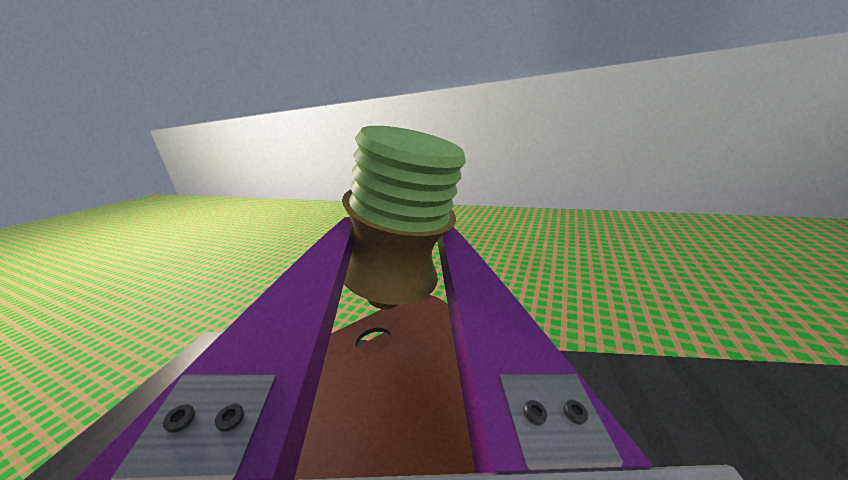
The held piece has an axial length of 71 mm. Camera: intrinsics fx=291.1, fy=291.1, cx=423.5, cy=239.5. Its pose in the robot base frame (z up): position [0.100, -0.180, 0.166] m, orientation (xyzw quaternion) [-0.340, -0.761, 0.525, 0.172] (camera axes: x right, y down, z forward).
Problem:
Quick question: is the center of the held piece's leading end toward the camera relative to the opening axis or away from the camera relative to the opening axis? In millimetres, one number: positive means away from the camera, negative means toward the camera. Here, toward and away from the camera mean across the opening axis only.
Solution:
-3
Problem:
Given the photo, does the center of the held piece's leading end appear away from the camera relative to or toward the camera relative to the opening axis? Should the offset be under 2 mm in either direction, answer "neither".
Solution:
toward
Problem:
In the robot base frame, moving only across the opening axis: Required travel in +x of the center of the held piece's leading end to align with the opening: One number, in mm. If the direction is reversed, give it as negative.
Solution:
6
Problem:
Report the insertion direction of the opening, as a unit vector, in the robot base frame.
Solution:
[0.00, 0.00, -1.00]
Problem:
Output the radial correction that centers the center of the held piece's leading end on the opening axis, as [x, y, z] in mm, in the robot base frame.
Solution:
[5.8, -6.5, 0.0]
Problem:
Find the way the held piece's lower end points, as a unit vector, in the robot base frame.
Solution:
[0.13, -0.30, -0.95]
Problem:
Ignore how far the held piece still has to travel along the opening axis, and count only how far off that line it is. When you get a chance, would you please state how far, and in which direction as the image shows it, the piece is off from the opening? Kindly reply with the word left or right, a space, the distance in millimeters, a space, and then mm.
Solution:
right 8 mm
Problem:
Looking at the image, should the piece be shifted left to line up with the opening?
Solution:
Yes
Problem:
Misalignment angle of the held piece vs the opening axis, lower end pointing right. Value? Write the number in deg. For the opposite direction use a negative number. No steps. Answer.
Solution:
-15.1
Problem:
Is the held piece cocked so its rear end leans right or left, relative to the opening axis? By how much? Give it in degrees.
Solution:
15.1 degrees right
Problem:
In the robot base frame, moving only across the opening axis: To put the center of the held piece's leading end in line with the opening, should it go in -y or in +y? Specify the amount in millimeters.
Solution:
7 mm -y
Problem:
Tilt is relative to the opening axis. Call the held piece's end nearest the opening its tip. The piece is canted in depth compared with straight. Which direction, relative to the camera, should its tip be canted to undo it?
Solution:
Toward the camera
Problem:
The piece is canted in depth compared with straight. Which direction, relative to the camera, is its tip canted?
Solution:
Away from the camera
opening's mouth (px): [373, 339]
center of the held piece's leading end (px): [383, 296]
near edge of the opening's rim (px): [375, 352]
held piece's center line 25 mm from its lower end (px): [392, 252]
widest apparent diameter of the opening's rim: 37 px
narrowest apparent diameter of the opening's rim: 24 px
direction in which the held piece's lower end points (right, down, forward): [-0.21, 0.84, 0.49]
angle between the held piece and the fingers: 91.7 degrees
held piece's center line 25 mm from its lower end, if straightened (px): [374, 247]
